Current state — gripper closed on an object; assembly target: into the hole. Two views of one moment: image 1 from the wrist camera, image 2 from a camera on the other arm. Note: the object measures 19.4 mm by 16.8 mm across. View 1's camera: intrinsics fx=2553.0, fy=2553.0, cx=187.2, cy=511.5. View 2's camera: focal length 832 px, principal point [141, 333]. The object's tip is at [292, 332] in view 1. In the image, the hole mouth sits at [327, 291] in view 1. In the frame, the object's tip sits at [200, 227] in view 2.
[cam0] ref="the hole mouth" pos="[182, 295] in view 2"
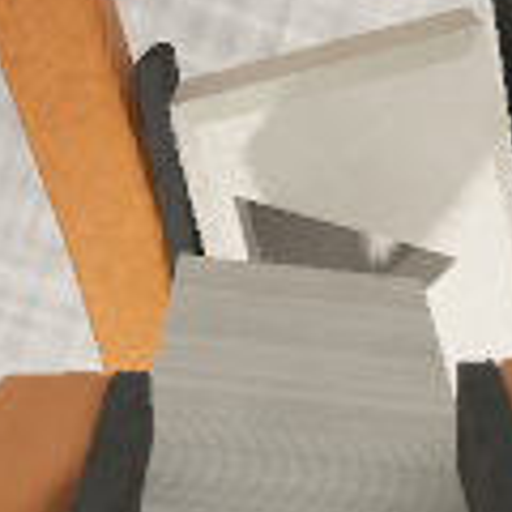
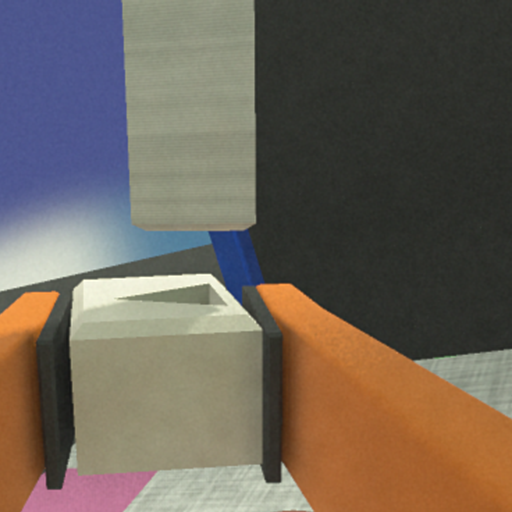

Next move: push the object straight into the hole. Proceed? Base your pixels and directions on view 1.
Not yet. Turn the object 10 degrees clockwise, as seen from its rear end. Shift the object 2.9 mm right and 1.3 mm toward the top of the picture. Then guide it straight in.
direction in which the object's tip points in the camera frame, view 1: [0.04, -0.27, 0.96]
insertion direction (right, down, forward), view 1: [0.04, -0.27, 0.96]
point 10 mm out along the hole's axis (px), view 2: [181, 233]
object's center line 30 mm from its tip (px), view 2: [196, 27]
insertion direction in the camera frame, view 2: [0.04, 0.97, 0.23]
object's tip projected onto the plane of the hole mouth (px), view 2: [201, 293]
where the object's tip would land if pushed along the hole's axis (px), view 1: [292, 306]
